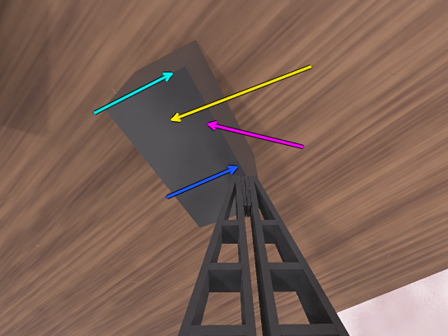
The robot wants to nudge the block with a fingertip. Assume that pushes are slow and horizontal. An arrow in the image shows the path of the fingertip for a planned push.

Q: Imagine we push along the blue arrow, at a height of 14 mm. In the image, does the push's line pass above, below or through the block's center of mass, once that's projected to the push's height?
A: Below it

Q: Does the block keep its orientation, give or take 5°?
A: No.
